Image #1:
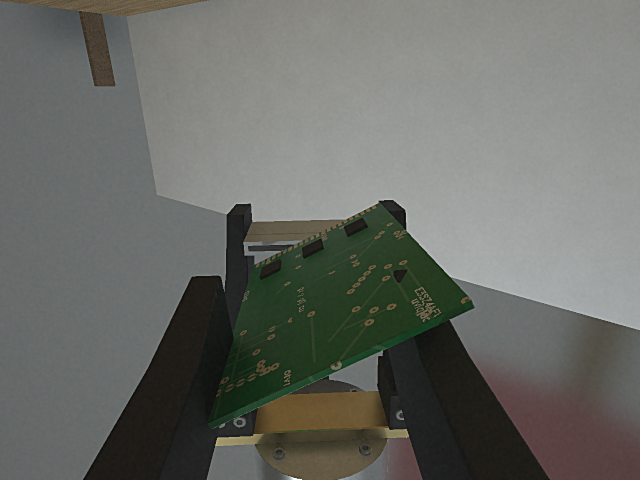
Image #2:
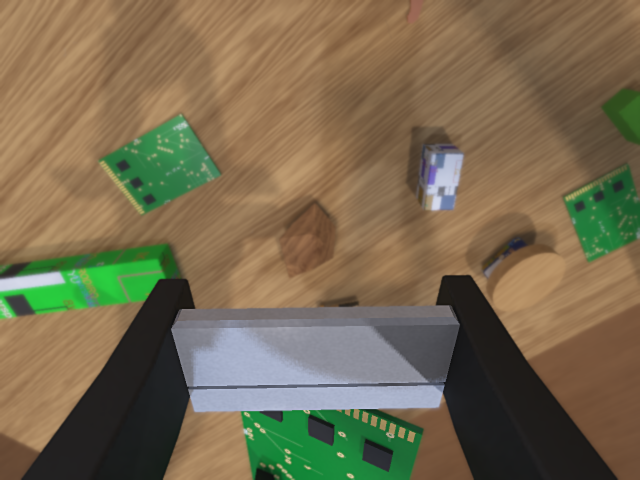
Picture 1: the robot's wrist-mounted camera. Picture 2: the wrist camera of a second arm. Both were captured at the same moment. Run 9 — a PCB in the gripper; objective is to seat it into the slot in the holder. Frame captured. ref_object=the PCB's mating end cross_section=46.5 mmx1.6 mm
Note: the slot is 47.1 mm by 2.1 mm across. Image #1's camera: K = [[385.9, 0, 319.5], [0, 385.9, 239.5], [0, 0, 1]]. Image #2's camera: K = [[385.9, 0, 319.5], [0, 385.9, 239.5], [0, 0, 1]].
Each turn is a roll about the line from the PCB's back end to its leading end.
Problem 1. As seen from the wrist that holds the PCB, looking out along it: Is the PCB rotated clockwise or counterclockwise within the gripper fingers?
Counterclockwise
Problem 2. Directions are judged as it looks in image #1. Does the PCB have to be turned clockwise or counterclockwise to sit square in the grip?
Clockwise
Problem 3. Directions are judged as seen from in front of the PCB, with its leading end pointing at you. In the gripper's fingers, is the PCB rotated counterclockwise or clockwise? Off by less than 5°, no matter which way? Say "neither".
Clockwise
